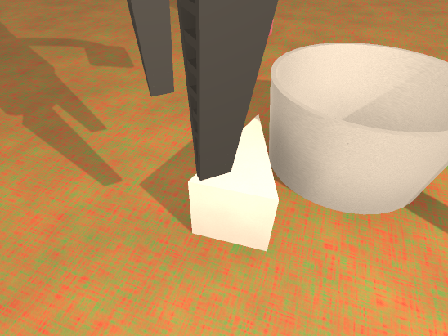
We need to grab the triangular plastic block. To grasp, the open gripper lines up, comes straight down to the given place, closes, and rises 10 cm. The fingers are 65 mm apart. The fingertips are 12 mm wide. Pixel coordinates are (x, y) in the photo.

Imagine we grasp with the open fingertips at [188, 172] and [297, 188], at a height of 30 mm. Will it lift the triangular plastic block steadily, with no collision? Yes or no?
Yes
